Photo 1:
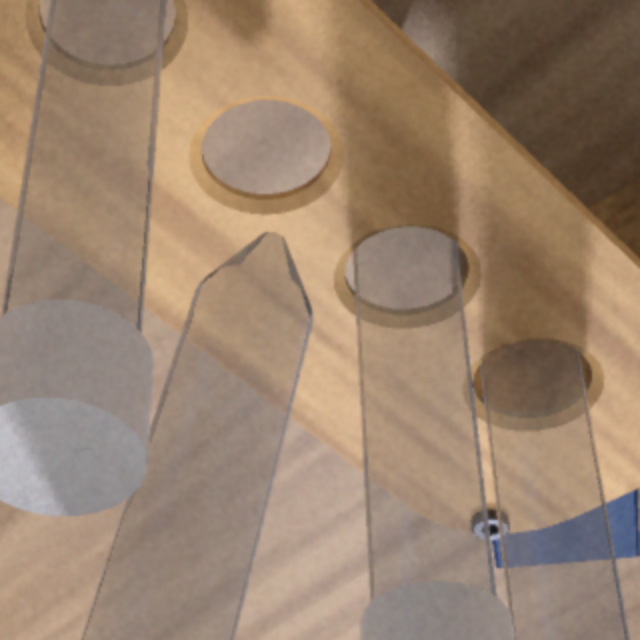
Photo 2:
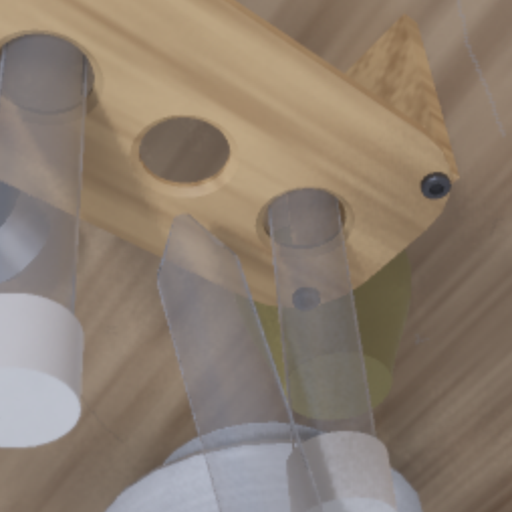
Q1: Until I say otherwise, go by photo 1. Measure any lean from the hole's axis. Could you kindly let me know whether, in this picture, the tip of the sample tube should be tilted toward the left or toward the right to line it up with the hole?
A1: The tip should be tilted toward the left.
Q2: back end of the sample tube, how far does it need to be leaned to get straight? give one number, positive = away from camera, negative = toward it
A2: +3.3°
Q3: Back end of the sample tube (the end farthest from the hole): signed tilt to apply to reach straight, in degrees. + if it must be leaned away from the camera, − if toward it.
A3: 3.3°
